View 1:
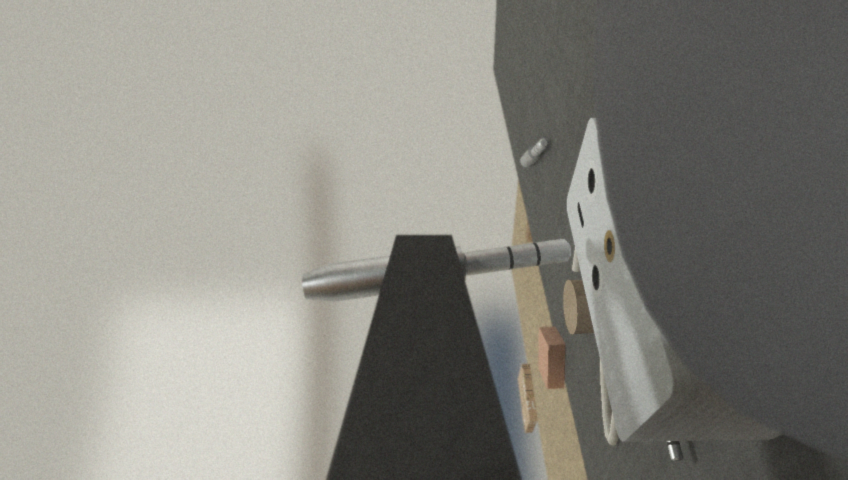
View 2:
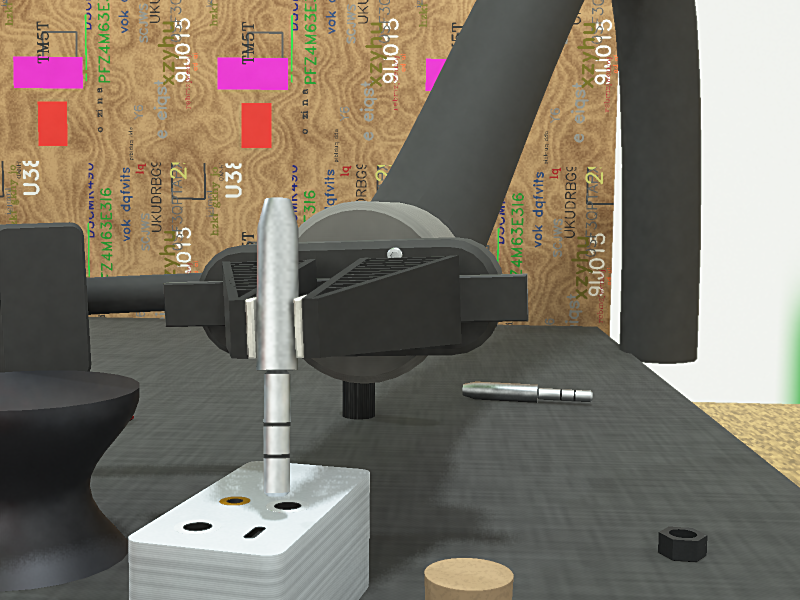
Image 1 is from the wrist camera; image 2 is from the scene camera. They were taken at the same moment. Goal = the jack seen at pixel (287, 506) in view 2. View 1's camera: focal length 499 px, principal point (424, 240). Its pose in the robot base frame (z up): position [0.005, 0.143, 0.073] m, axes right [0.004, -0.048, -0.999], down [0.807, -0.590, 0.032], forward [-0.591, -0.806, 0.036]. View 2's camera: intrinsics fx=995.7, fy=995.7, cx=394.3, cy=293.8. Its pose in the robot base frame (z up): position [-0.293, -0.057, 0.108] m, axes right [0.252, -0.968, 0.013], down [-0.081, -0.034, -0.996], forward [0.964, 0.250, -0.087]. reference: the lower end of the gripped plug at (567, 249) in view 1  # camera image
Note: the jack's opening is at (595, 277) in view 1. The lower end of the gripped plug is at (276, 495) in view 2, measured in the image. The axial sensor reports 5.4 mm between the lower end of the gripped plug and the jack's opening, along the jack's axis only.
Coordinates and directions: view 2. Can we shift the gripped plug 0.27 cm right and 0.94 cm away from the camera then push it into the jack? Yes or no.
No. Swing the gripped plug's back end 11° toward the camera, pivoting on its tip. Then make that move, and push it straight in.
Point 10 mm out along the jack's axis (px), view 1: (557, 278)
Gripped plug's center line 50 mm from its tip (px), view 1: (387, 274)
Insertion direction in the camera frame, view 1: [1.00, -0.03, -0.04]
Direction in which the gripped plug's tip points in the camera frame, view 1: [0.98, -0.13, 0.12]
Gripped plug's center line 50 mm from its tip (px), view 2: (277, 287)
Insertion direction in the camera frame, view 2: [-0.01, 1.00, 0.09]
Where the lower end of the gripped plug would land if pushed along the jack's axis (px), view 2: (276, 517)
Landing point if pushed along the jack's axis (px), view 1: (587, 249)

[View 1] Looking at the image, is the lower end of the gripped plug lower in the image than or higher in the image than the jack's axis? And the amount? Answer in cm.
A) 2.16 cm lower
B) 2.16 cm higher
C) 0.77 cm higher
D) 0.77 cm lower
C

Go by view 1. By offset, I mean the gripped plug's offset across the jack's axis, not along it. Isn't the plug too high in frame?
Yes
